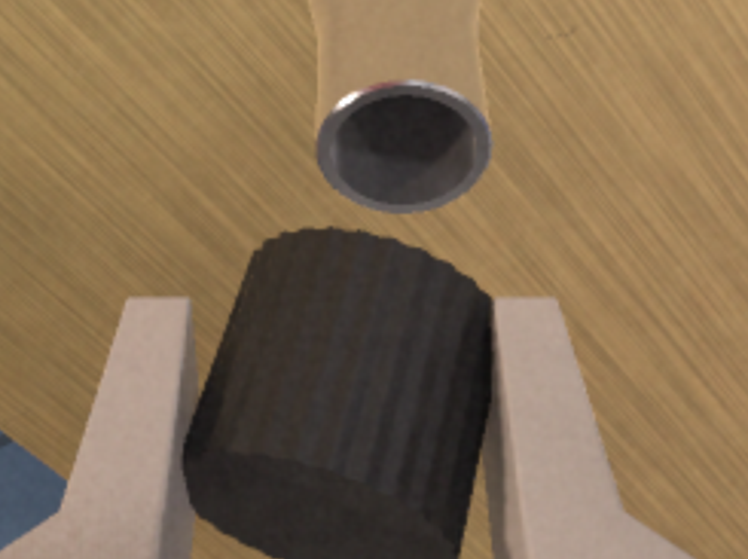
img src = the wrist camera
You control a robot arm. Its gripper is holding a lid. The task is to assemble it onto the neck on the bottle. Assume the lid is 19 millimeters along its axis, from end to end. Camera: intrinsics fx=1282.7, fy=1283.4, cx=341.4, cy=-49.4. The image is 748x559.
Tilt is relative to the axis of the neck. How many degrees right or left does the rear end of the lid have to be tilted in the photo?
16° right.
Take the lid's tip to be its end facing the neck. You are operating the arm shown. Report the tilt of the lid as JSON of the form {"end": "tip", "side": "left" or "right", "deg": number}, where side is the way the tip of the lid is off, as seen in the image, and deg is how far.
{"end": "tip", "side": "right", "deg": 16}
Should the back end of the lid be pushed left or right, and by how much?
Right, 16°
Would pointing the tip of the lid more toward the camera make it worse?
Yes
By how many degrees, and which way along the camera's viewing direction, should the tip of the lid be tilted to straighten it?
13° away from the camera
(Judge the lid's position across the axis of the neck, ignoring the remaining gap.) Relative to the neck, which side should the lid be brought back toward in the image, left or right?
Right
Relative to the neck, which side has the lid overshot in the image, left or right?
Left
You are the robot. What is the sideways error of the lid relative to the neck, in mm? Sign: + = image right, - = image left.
-3 mm
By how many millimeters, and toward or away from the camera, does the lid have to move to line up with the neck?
2 mm away from the camera.
